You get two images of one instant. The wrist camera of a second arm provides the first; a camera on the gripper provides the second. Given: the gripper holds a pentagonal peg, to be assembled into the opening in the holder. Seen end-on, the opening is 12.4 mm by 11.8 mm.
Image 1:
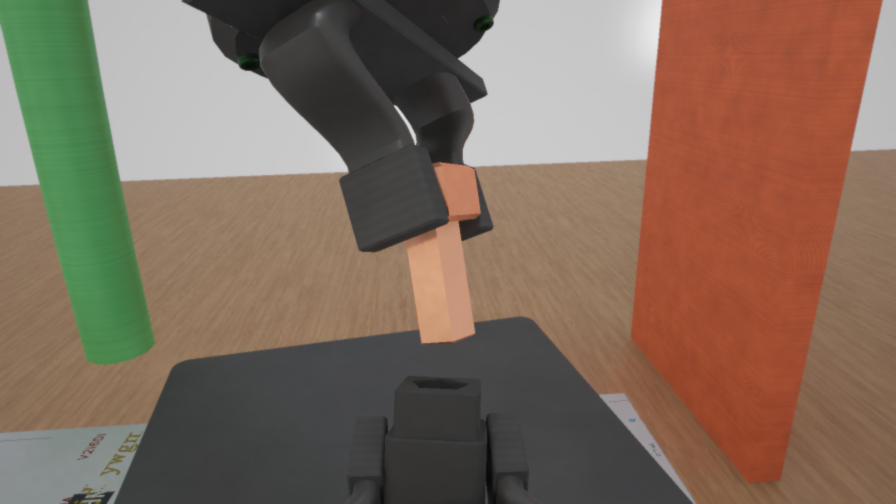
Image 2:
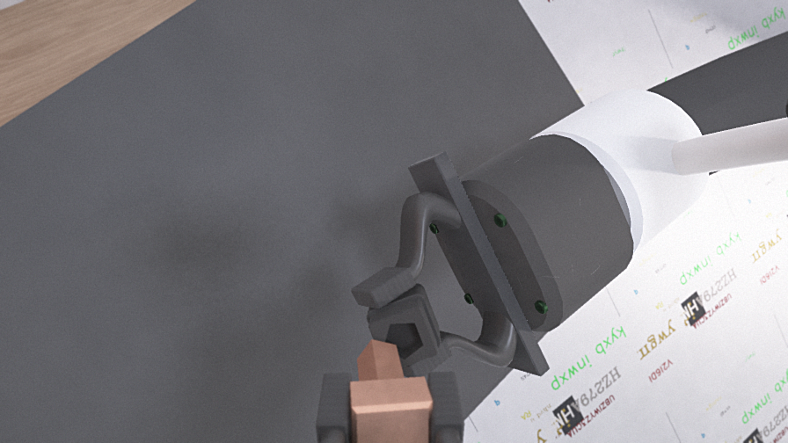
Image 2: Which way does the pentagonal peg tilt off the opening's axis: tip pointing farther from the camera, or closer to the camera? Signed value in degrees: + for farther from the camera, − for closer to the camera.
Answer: -6

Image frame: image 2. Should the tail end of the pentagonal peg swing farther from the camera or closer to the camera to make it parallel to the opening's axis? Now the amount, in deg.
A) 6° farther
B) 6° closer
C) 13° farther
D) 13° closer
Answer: B

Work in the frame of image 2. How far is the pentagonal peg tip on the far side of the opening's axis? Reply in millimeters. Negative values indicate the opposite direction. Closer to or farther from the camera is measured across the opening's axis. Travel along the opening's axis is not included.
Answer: 2.9

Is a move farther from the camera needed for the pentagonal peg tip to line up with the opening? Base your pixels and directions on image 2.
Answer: No

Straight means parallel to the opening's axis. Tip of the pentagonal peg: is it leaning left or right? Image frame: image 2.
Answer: Left.

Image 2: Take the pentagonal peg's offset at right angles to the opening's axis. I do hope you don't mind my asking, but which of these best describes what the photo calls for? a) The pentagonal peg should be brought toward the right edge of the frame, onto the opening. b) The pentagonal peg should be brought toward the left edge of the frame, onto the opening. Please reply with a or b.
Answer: a

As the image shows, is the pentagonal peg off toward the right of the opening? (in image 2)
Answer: No

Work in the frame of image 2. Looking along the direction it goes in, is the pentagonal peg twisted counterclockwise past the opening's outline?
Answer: No.
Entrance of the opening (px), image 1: x=440, y=384
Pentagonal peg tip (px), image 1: x=447, y=338
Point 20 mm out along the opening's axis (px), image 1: x=443, y=288
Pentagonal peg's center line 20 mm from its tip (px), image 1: x=433, y=249
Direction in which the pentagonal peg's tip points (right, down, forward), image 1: [0.15, 0.99, 0.05]
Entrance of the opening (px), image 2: x=403, y=339
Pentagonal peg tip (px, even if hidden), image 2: x=378, y=356
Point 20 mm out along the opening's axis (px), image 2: x=401, y=365
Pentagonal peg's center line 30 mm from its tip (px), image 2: x=389, y=420
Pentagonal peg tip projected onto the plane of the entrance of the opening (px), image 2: x=380, y=346
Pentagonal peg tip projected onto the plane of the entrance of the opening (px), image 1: x=445, y=378
